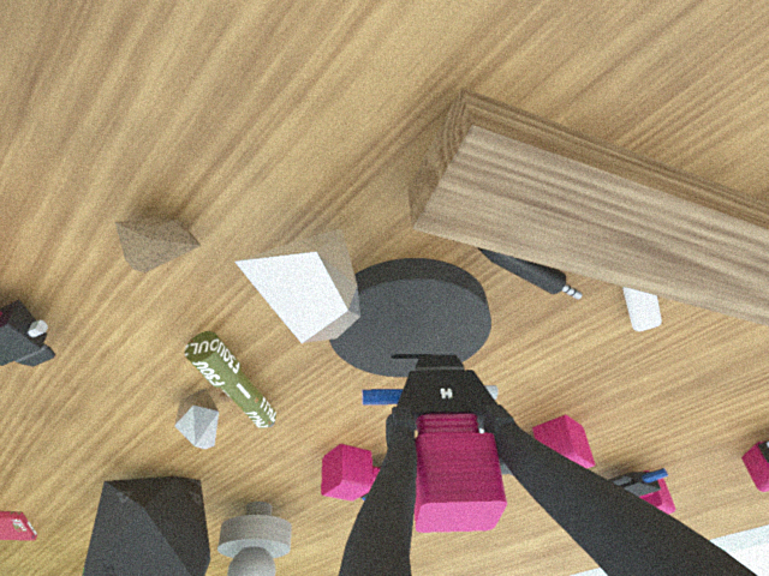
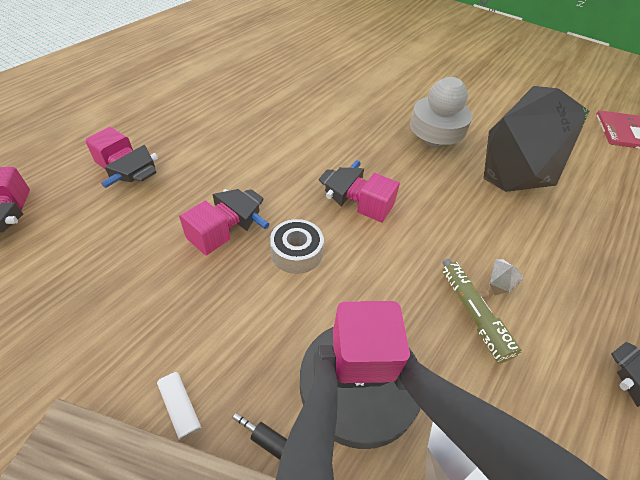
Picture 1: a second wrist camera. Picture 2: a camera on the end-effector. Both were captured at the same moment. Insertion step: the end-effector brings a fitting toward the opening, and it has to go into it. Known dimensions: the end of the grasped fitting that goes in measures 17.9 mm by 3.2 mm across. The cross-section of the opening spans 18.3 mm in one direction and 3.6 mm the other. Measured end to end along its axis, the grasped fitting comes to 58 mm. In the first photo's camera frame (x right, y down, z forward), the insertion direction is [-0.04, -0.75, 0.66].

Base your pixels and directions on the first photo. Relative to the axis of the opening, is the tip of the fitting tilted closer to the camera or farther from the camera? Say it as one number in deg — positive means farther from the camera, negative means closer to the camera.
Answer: 1
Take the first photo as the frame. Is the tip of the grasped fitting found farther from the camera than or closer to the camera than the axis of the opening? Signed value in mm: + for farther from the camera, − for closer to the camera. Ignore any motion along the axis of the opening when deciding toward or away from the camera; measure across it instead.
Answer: -26
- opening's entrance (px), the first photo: [412, 356]
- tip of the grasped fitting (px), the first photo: [438, 356]
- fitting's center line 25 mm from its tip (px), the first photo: [446, 417]
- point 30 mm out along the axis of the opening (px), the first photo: [417, 419]
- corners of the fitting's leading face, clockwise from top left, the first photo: [420, 354], [456, 354], [455, 358], [419, 358]
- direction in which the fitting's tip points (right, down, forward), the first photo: [-0.04, -0.73, 0.68]
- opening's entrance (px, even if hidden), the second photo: [355, 349]
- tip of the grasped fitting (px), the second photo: [353, 385]
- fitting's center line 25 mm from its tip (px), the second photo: [360, 364]
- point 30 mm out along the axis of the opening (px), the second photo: [362, 322]
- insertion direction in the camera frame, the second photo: [-0.04, 0.63, 0.78]
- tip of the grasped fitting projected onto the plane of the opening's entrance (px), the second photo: [349, 398]
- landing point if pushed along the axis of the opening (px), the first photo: [432, 316]
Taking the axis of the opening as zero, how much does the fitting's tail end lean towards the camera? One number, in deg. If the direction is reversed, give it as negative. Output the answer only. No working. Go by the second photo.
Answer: 1
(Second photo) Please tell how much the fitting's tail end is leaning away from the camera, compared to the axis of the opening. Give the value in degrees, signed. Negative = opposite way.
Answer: -1
